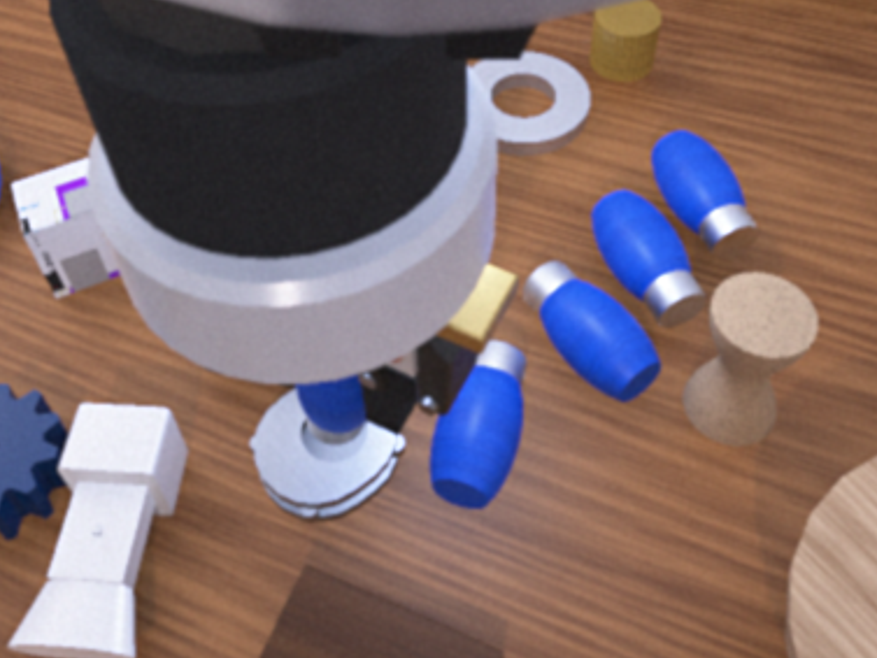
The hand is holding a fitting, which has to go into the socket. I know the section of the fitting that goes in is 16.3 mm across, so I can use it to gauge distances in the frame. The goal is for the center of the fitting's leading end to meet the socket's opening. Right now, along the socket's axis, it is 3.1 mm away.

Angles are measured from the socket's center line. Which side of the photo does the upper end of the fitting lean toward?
The right.

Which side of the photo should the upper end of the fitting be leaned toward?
The left.

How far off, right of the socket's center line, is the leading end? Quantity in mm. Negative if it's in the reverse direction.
1.0

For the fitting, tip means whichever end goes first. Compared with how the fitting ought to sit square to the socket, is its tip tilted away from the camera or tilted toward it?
Away from the camera

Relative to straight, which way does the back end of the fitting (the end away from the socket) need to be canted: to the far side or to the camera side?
Far side

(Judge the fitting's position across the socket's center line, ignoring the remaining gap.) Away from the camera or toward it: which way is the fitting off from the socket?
away

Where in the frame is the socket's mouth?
(334, 431)

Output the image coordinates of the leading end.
(335, 418)

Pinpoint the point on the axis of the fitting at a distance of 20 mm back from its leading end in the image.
(339, 386)

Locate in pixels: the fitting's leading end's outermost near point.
(340, 444)

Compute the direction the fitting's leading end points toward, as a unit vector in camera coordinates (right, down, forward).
[-0.10, 0.62, 0.78]

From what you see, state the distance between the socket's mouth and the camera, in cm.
28.7 cm

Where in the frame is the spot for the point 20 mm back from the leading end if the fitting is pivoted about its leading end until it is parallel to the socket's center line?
(328, 380)

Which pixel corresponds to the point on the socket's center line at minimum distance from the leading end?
(333, 425)

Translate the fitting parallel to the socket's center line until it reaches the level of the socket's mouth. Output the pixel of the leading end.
(336, 423)

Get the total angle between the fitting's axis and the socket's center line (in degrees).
10.0°
